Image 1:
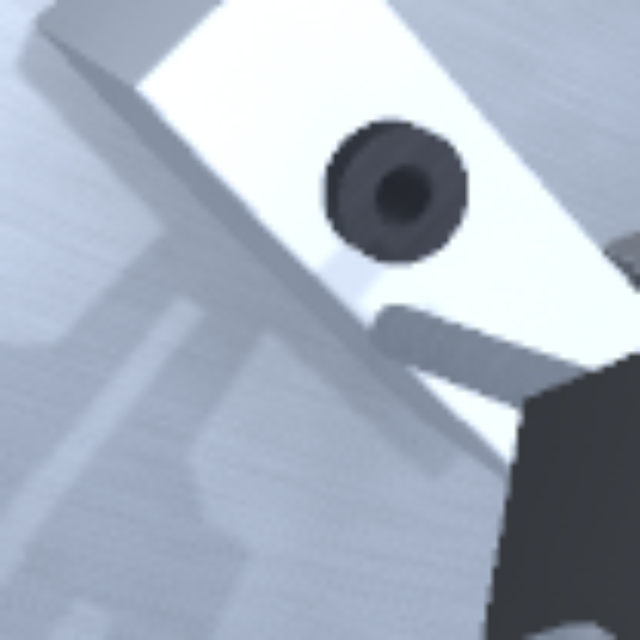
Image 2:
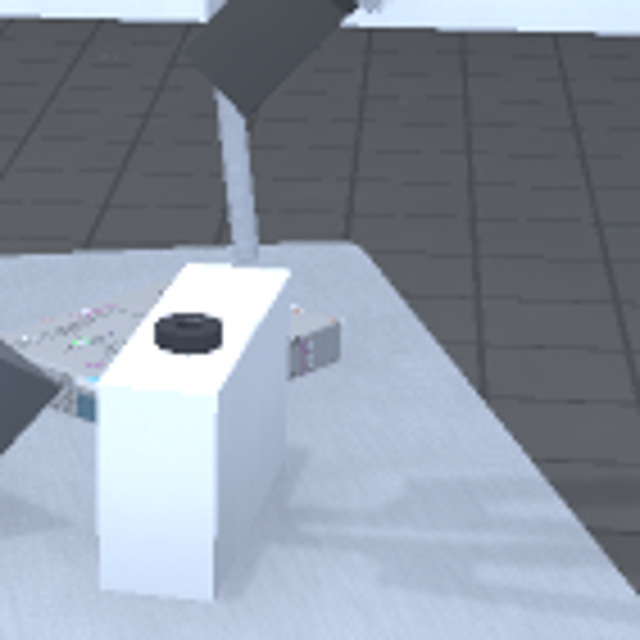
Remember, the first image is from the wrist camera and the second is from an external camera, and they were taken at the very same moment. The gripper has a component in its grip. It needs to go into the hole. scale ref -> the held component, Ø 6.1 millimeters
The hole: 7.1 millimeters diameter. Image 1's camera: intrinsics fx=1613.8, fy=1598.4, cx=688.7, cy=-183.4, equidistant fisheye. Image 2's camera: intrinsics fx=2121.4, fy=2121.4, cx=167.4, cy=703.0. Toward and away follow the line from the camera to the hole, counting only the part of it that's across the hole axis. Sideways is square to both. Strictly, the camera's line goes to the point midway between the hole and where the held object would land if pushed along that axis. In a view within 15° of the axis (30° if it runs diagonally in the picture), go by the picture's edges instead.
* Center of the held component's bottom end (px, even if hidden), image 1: [390, 329]
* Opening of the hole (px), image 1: [405, 196]
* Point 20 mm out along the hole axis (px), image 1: [485, 237]
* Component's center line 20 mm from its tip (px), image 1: [502, 371]
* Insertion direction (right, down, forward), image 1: [-0.58, -0.02, 0.82]
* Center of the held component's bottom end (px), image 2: [247, 259]
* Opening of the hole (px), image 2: [189, 323]
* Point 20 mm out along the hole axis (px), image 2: [190, 244]
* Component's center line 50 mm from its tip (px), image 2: [223, 47]
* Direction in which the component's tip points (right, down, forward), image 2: [0.12, 0.90, 0.42]
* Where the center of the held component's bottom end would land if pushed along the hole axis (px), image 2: [245, 327]
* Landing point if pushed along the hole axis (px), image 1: [328, 286]
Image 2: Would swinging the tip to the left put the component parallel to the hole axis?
Yes
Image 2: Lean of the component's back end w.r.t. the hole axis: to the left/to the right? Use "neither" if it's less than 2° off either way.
Left
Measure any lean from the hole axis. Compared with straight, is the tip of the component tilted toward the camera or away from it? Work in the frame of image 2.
The tip is tilted 4° toward the camera.
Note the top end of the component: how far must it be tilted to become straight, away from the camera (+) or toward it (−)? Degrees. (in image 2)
-4°
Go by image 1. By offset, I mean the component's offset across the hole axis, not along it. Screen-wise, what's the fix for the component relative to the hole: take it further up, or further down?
Take it further up on the screen.
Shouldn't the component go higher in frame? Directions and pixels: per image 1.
Yes
